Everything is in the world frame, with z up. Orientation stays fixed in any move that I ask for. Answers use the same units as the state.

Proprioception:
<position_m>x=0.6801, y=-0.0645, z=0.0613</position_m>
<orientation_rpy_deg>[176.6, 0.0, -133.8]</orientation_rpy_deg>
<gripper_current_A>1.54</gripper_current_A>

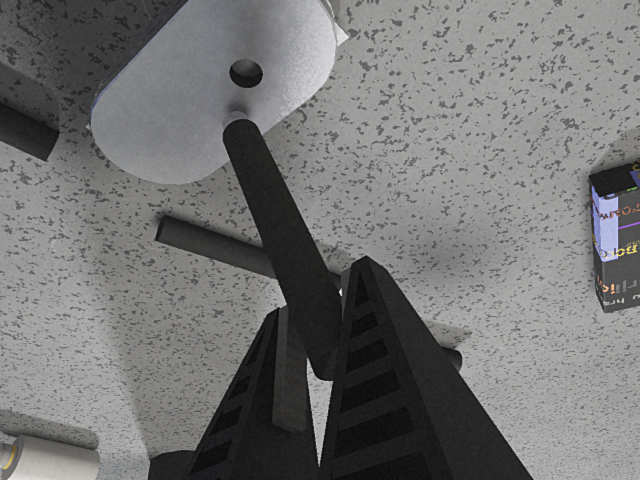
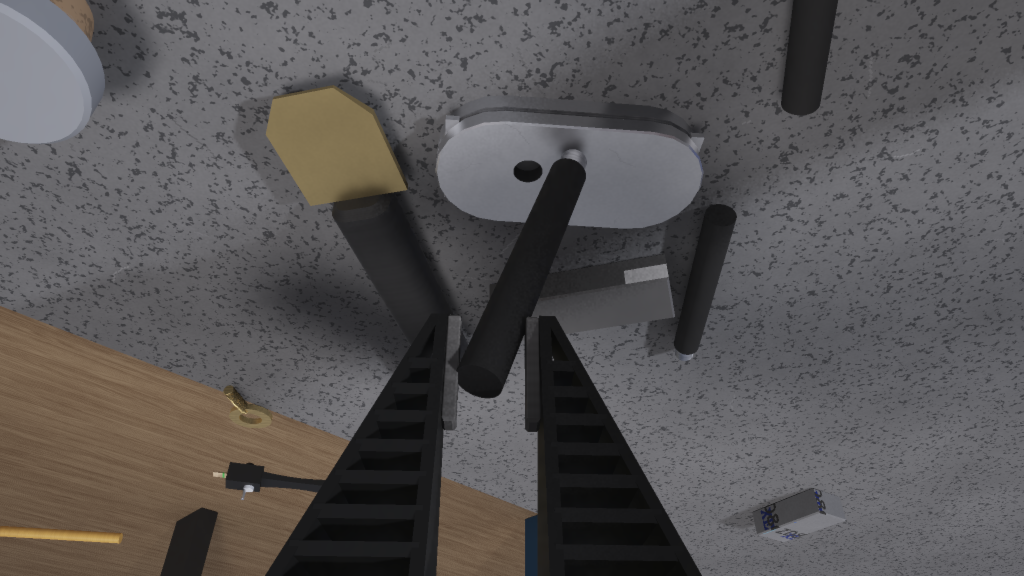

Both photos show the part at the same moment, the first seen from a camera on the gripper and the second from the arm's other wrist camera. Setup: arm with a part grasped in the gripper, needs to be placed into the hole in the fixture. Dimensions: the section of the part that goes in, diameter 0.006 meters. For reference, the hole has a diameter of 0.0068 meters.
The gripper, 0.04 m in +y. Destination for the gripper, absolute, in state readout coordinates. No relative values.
x=0.6801, y=-0.0245, z=0.0613

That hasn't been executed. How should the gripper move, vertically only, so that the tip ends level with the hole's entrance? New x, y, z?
x=0.6801, y=-0.0645, z=0.0594
